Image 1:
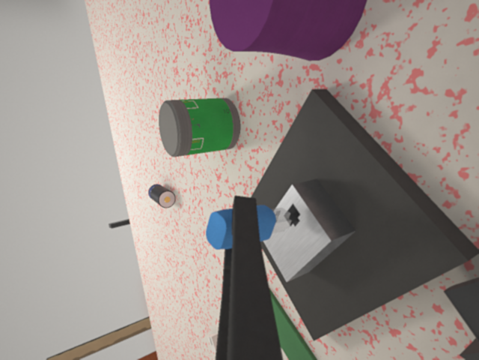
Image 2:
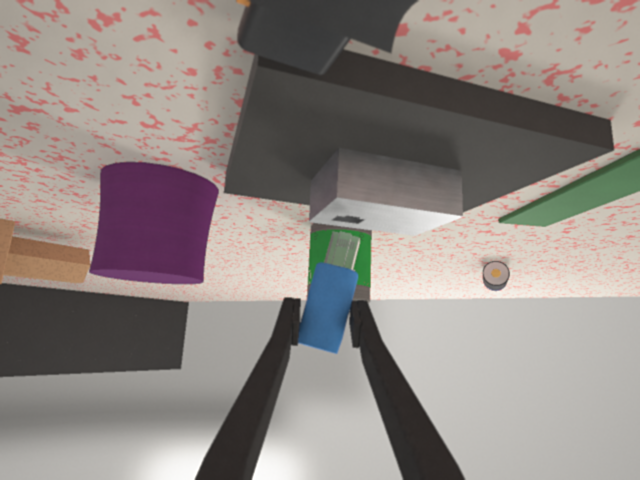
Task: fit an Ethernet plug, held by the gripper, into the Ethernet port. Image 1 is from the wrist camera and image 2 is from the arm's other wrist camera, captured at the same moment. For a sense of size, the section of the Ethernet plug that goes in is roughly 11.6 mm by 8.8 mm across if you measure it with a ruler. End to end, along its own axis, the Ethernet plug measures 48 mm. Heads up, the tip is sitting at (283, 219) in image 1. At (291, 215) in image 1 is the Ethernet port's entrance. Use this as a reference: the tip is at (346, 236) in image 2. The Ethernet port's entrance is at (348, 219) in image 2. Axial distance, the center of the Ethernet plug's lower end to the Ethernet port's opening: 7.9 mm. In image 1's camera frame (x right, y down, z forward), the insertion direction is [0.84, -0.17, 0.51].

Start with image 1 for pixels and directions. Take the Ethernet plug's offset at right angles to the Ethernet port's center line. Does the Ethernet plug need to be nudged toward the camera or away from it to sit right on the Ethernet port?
Away from it
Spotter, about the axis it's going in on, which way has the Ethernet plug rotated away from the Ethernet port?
Counterclockwise
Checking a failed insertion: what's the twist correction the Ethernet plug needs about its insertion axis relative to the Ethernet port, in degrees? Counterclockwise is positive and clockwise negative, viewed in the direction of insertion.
-24°
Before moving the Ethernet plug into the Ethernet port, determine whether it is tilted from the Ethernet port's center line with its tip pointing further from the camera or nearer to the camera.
Further
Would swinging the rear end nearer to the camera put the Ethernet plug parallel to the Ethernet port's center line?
No
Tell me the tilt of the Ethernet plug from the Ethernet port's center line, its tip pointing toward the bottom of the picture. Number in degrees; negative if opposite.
5
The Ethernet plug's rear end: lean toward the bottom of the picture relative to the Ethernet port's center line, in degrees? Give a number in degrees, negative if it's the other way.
-5
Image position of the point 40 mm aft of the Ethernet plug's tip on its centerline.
(228, 228)
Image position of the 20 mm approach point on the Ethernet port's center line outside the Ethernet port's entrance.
(264, 223)
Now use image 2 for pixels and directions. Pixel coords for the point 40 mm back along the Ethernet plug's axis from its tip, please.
(322, 328)
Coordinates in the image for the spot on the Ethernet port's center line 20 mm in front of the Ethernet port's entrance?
(346, 265)
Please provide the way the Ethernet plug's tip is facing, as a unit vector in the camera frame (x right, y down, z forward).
[0.26, -0.92, 0.28]
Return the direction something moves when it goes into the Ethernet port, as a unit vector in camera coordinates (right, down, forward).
[0.05, -0.97, 0.22]
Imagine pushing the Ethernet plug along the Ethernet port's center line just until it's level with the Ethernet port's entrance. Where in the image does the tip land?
(347, 218)
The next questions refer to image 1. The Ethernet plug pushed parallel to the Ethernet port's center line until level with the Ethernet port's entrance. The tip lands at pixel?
(293, 216)
